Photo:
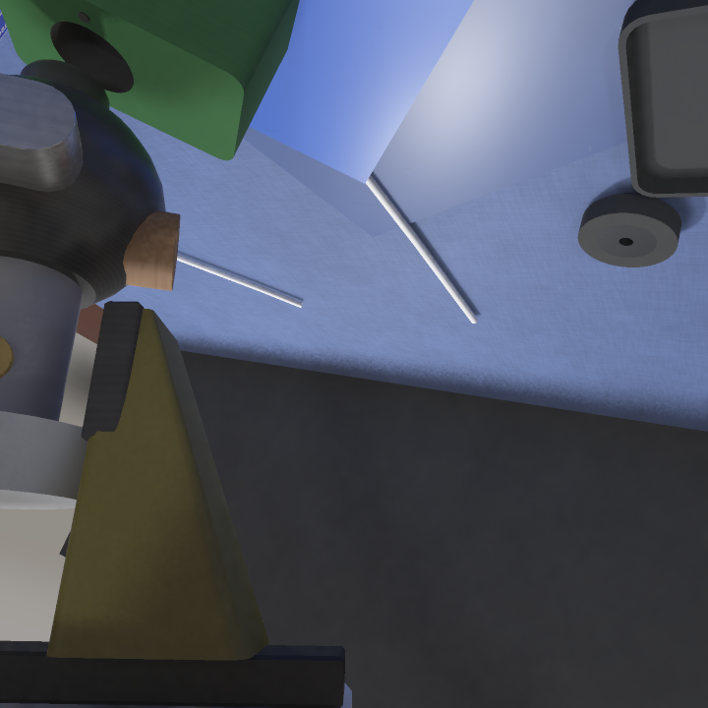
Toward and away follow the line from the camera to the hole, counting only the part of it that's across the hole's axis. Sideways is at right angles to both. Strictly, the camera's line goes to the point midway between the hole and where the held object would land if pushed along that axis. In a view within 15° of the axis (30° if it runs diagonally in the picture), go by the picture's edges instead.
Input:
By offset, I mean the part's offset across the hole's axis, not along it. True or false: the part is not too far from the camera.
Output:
False
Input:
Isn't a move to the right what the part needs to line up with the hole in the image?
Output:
Yes
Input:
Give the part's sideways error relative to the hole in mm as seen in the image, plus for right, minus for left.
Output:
-0.9 mm
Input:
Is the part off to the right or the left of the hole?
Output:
It's off to the left.
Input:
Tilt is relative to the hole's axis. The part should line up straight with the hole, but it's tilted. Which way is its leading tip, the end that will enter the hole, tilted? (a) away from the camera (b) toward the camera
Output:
a
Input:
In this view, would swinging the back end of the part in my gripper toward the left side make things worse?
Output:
No
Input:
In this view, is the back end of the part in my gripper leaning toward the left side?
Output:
No
